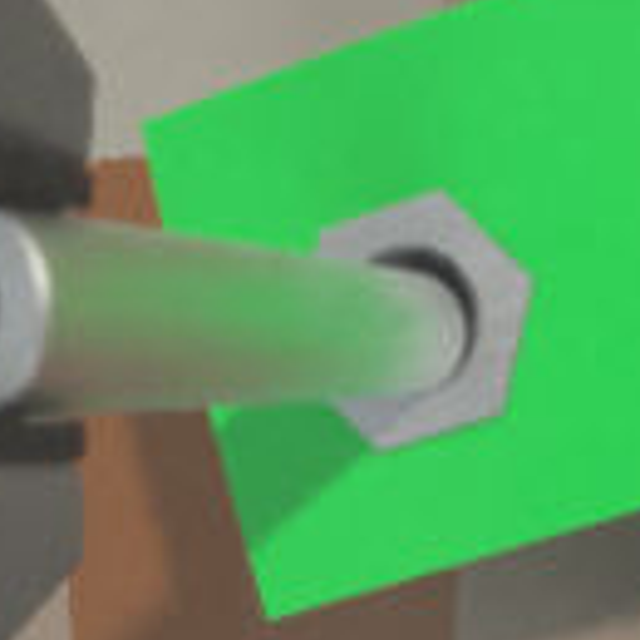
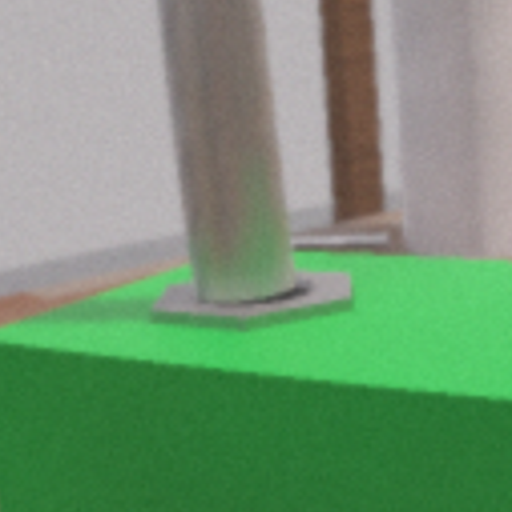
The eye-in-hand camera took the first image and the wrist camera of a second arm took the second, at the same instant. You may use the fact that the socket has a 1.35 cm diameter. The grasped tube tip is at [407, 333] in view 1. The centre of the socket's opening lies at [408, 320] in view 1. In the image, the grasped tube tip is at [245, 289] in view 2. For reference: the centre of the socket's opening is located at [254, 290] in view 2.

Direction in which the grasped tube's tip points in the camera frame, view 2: [0.11, 0.98, 0.18]
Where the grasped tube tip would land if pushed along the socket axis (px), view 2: [245, 293]
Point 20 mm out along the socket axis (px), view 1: [342, 307]
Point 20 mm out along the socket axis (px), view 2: [241, 124]
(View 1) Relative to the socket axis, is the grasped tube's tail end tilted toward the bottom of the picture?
Yes
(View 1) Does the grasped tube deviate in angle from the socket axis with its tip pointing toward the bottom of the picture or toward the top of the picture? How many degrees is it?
2° up
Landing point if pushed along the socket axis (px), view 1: [408, 333]
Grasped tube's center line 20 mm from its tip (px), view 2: [223, 123]
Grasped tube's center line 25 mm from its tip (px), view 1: [312, 328]
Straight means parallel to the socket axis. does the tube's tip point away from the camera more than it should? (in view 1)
no
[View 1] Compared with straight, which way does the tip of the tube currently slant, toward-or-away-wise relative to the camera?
Toward the camera
